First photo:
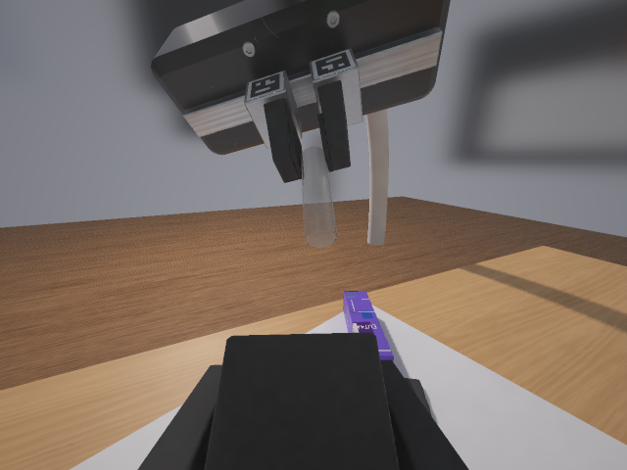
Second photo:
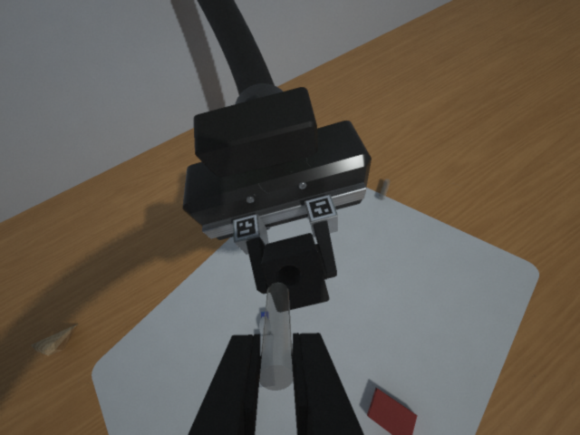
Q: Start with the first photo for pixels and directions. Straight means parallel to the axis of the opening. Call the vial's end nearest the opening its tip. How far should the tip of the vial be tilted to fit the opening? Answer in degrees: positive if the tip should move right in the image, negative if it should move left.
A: -2°
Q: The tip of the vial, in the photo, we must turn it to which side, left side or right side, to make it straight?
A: left
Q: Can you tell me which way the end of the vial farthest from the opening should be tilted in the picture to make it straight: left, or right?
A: Right
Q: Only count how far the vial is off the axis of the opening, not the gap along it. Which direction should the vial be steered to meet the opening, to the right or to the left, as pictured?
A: It should be steered to the left.
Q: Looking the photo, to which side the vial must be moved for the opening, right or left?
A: Left
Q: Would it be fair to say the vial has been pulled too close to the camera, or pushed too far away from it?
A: pulled
